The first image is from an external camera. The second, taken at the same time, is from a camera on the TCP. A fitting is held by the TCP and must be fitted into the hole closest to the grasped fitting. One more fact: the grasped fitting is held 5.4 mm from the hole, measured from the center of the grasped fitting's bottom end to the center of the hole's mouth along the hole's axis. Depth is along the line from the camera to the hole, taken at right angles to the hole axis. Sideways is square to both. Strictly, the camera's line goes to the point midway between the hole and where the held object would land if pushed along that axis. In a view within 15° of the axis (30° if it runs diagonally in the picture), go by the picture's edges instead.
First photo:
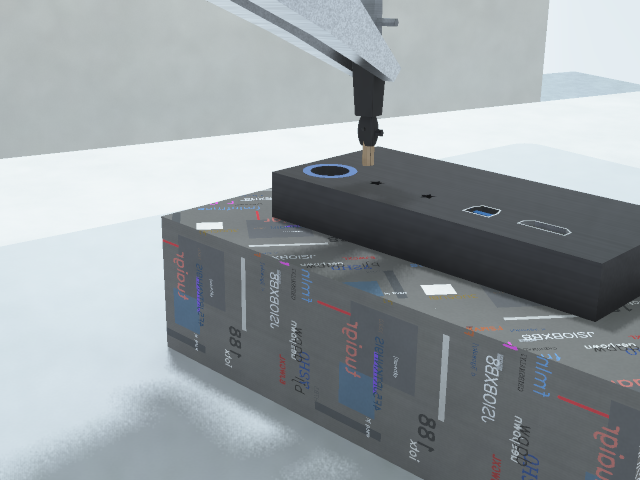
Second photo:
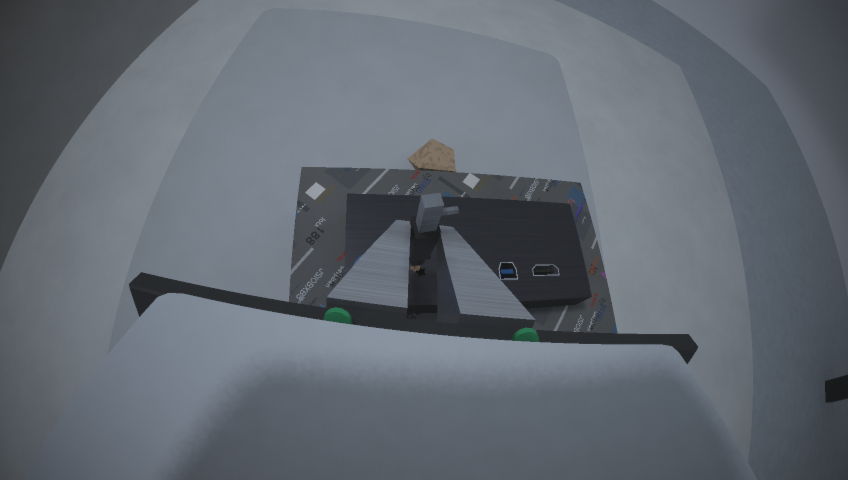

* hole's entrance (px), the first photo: (376, 182)
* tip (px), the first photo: (367, 165)
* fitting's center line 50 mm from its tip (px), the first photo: (370, 8)
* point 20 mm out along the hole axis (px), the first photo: (378, 122)
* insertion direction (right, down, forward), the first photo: [-0.01, 0.94, 0.33]
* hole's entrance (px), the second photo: (420, 271)
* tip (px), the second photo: (414, 268)
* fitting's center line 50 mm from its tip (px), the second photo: (430, 207)
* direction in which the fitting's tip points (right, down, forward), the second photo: [-0.12, 0.45, 0.88]
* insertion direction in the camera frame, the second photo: [-0.18, 0.41, 0.89]
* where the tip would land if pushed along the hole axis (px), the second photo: (412, 272)
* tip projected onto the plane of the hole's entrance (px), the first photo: (367, 180)
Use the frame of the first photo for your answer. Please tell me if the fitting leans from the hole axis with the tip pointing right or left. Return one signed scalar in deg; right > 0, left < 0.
1
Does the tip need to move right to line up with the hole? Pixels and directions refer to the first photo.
yes
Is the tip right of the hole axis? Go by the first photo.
no
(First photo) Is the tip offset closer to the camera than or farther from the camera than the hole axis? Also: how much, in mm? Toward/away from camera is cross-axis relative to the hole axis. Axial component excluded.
farther, 2.1 mm
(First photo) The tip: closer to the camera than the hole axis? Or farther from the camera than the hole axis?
farther
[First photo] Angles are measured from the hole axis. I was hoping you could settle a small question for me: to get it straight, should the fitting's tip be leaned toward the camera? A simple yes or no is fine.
No
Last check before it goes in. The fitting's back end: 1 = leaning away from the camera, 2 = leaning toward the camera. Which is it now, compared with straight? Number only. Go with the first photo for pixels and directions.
1
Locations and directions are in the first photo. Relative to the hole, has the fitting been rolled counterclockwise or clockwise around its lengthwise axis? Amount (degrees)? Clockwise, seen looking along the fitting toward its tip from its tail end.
counterclockwise, 10°
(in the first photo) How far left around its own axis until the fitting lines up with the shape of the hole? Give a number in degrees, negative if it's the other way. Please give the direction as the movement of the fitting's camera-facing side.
10
